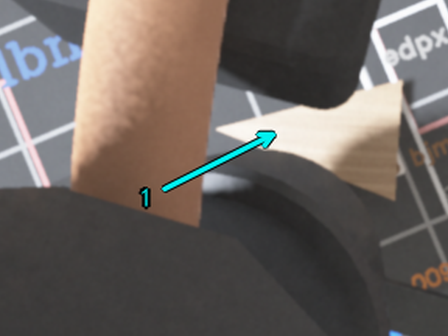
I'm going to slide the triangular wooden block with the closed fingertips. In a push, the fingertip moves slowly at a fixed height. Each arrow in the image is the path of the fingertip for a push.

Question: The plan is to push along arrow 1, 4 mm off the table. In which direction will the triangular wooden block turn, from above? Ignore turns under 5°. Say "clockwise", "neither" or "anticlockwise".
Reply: clockwise

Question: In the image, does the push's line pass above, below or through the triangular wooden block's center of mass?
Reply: Above it

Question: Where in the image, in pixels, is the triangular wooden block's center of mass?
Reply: (338, 136)

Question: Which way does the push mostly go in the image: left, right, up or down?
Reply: right

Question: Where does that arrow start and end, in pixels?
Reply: From (164, 188) to (272, 134)
